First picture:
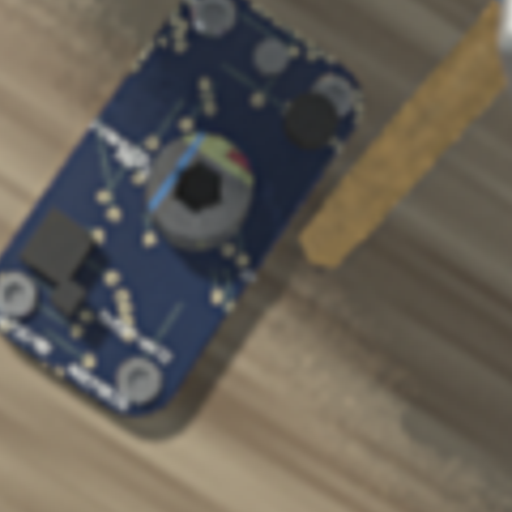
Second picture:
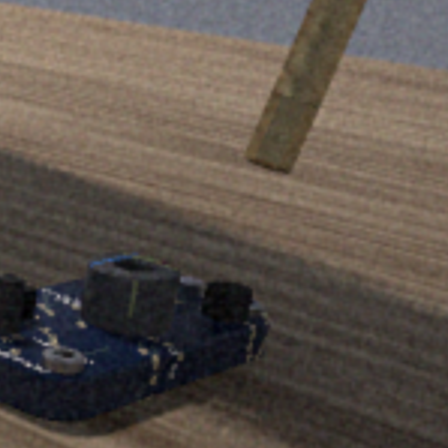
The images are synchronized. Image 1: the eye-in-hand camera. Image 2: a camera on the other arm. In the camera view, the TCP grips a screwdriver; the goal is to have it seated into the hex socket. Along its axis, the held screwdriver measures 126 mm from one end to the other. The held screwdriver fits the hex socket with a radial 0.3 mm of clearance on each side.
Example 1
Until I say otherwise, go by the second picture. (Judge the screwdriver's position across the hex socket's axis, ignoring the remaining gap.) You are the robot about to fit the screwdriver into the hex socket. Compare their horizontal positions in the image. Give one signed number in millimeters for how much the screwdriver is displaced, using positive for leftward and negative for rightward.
-17 mm
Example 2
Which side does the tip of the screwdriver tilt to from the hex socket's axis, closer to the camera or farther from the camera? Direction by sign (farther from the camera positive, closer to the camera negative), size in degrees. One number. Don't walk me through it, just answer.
-15
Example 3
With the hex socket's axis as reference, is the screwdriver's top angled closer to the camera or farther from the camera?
Farther
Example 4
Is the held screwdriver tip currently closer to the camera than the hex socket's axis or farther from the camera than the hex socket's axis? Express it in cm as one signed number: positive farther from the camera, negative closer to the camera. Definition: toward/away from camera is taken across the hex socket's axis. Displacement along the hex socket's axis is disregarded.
-1.0
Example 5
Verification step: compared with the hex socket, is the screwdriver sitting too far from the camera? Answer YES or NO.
NO
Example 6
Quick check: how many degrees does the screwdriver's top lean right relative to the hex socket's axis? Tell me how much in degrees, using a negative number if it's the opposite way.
13
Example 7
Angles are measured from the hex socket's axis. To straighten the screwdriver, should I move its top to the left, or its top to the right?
Top to the left
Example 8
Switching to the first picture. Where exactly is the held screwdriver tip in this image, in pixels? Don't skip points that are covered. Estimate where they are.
(323, 244)
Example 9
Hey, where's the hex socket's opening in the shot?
(199, 186)
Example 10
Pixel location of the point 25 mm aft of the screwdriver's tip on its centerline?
(391, 166)
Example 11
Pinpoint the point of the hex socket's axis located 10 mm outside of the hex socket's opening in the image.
(201, 173)
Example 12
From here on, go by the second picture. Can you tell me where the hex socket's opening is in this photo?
(134, 265)
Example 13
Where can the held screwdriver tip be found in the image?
(266, 166)
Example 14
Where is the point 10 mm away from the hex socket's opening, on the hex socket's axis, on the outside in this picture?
(145, 205)
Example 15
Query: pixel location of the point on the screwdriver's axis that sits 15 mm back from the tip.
(309, 69)
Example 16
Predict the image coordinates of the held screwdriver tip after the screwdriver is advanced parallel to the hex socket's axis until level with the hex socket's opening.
(238, 300)
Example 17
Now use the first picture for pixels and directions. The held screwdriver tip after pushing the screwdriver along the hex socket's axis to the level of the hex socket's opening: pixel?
(309, 266)
